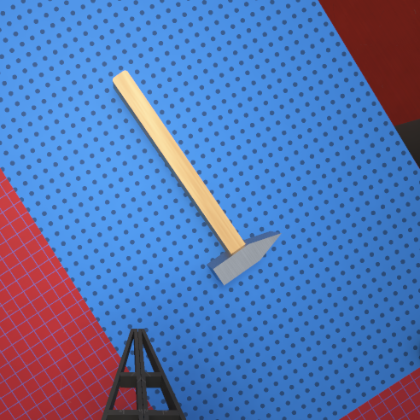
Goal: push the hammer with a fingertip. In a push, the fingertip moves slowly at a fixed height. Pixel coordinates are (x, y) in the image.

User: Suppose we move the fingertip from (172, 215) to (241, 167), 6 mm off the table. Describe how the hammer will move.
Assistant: It slides, and turns clockwise by about 45° (seen from above).
